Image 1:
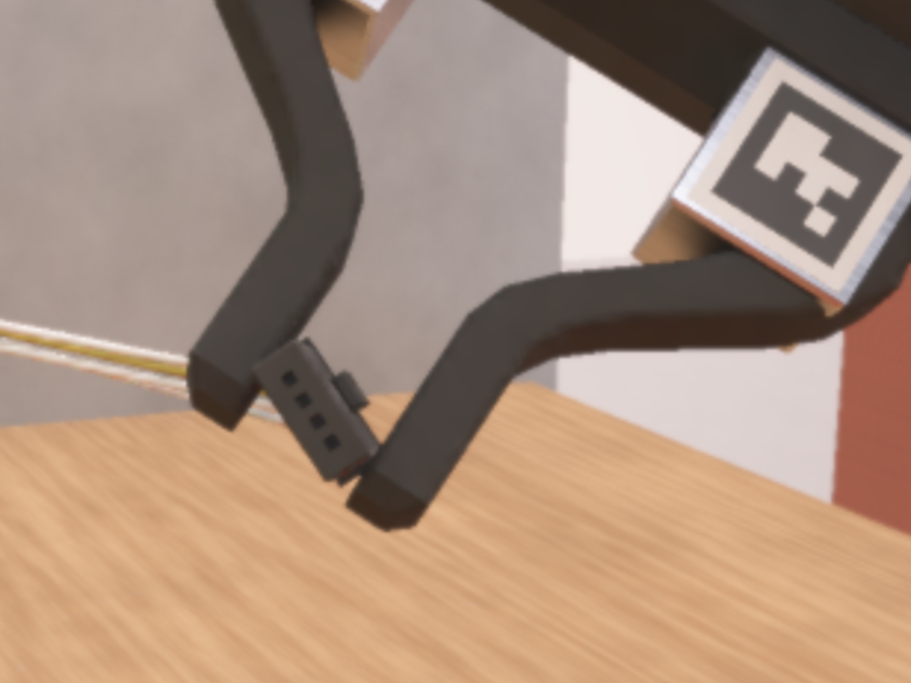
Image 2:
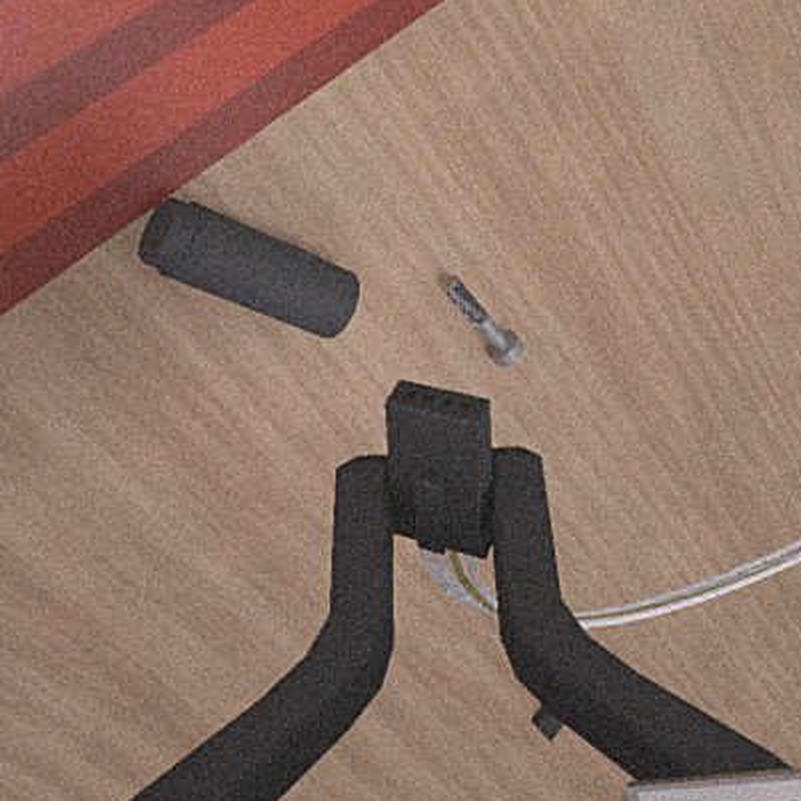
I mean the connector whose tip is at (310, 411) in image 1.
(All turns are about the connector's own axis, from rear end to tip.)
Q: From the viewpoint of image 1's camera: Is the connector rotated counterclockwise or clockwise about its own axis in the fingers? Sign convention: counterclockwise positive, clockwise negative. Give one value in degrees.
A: -23

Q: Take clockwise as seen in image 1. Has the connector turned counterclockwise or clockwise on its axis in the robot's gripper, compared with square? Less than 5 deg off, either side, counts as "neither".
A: Clockwise

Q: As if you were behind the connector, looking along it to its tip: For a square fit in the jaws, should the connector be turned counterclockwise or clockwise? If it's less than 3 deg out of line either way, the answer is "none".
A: Clockwise

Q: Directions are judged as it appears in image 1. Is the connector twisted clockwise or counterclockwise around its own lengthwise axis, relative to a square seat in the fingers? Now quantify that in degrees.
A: Clockwise, 23 deg
